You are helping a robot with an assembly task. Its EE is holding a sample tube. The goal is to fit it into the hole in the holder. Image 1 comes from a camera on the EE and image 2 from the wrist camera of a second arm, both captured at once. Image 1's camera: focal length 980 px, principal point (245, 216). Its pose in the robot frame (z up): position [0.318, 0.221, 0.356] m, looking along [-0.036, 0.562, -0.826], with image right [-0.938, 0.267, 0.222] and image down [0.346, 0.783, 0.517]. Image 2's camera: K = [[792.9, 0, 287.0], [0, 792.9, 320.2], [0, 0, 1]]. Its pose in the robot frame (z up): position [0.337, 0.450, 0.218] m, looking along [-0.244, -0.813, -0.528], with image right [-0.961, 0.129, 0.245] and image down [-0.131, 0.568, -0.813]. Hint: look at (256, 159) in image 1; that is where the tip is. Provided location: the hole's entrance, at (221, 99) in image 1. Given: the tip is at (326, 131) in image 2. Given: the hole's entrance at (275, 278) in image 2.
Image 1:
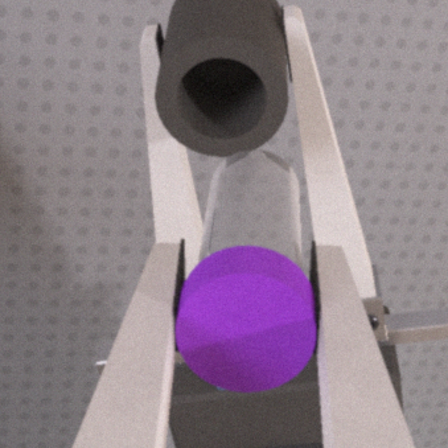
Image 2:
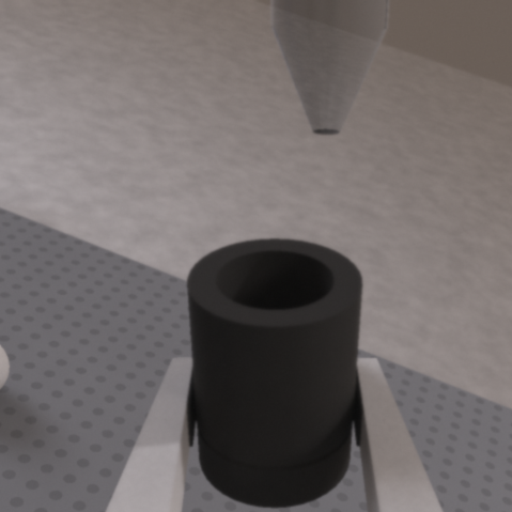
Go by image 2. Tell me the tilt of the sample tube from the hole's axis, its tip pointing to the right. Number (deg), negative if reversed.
0
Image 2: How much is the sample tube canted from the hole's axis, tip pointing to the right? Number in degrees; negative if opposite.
0
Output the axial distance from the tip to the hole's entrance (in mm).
28.0
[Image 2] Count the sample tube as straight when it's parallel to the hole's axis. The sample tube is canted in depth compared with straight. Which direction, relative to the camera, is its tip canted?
Toward the camera
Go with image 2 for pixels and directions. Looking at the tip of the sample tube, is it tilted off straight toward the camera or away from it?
Toward
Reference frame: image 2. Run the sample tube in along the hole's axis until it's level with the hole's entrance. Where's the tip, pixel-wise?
(320, 282)
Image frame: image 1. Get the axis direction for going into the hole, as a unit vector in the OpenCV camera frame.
[0.01, -0.56, 0.83]
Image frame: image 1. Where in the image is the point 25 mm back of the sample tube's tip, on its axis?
(253, 210)
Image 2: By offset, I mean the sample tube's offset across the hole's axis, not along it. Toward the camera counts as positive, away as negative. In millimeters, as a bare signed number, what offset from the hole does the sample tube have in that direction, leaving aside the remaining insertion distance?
1.0
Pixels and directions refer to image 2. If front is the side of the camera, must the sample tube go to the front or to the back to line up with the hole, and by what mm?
To the back, 1.0 mm.
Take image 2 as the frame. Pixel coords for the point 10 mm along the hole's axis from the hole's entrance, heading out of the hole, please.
(275, 228)
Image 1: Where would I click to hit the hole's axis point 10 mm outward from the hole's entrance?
(220, 119)
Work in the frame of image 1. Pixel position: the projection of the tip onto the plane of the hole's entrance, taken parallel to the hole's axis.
(256, 99)
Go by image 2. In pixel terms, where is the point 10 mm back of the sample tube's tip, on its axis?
(328, 67)
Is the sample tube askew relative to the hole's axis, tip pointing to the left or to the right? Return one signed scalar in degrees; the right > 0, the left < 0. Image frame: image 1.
2
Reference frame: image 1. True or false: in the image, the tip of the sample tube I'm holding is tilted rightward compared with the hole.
True
